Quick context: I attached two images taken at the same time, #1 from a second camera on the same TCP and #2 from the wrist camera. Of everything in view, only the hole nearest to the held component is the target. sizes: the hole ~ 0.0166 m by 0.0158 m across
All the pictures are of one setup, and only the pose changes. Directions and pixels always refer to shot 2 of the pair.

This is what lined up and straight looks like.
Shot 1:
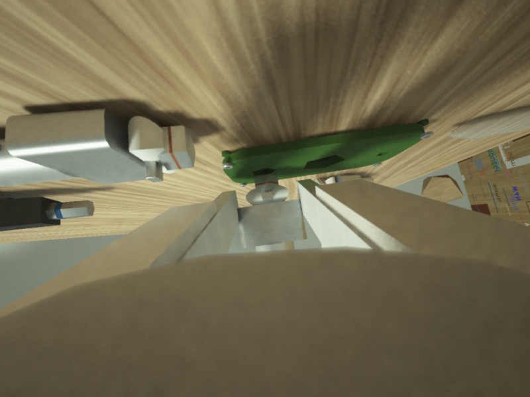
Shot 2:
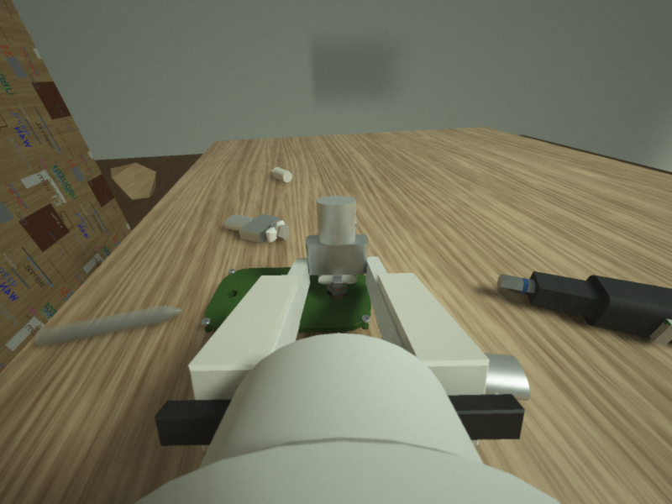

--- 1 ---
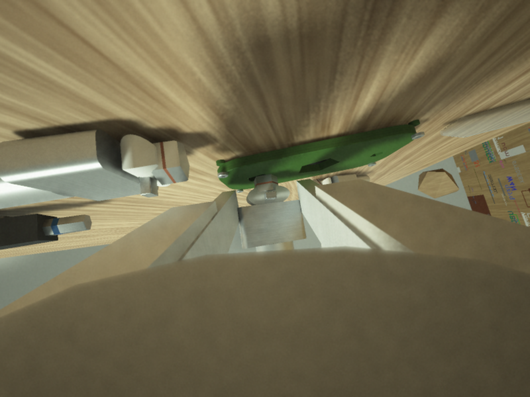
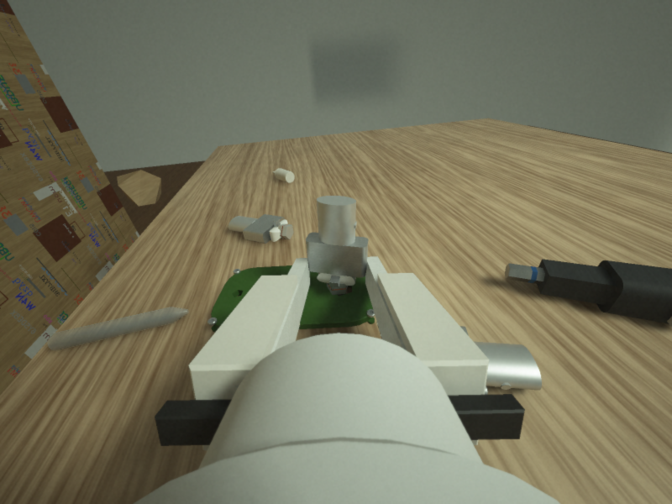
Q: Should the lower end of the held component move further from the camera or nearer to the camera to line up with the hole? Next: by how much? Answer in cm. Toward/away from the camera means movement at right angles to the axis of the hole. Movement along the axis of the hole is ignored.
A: 0.1 cm further
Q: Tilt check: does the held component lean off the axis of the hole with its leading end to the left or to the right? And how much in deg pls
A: 3° left
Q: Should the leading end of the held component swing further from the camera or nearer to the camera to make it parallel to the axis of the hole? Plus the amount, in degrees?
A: 0°
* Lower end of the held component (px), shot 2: (337, 288)
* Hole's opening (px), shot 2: (342, 287)
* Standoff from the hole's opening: 0.0 cm

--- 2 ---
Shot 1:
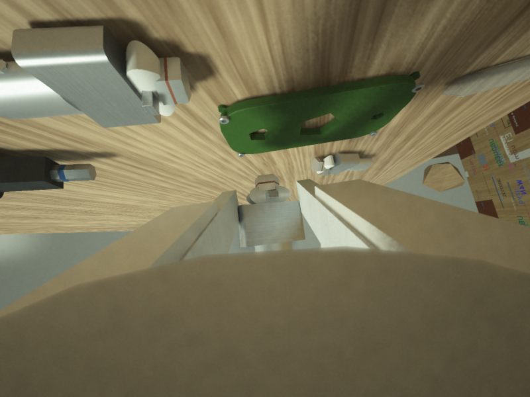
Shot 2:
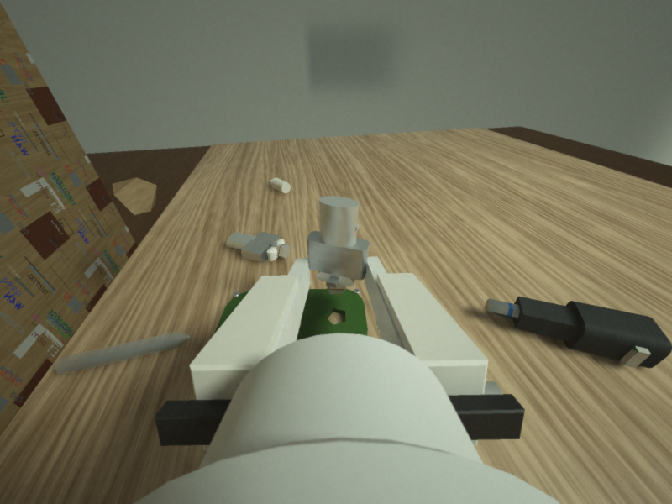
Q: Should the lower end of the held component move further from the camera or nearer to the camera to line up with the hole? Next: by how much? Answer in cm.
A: 0.2 cm nearer
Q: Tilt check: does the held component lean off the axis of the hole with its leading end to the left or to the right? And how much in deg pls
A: 2° left
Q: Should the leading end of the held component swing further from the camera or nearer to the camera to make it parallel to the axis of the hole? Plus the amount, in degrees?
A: 0°
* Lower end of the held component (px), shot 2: (336, 288)
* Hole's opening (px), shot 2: (336, 315)
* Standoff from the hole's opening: 2.9 cm
